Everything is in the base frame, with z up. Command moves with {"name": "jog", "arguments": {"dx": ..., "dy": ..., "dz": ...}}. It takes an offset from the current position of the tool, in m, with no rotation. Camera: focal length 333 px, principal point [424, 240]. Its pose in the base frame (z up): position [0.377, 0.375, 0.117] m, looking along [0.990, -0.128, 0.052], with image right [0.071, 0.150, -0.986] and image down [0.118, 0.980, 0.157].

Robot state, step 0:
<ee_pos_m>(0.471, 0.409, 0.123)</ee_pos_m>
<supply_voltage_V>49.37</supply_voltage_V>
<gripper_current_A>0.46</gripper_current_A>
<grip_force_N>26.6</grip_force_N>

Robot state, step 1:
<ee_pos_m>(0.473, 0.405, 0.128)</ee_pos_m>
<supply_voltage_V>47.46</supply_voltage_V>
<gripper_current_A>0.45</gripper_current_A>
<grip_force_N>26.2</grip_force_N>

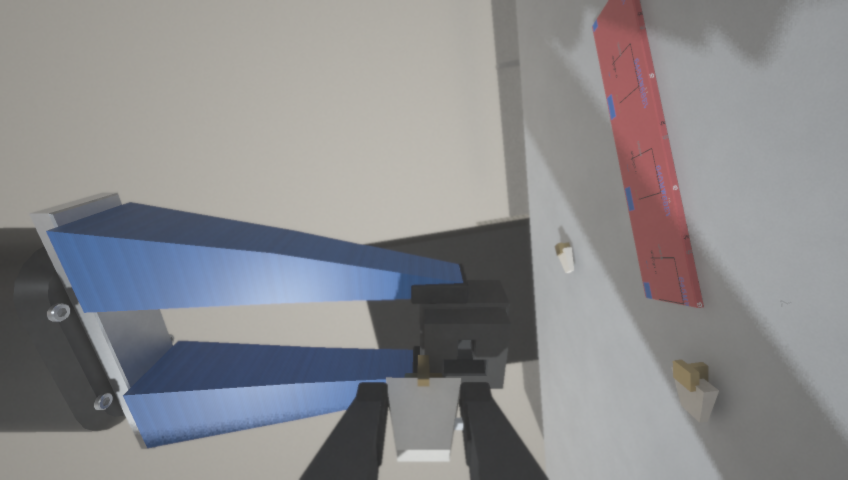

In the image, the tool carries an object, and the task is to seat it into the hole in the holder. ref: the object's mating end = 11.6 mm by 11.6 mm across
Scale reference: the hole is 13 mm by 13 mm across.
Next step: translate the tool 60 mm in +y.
{"name": "jog", "arguments": {"dx": 0.000, "dy": 0.060, "dz": 0.000}}
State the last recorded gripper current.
0.45 A
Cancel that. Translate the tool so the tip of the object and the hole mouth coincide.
{"name": "jog", "arguments": {"dx": 0.000, "dy": -0.002, "dz": -0.013}}
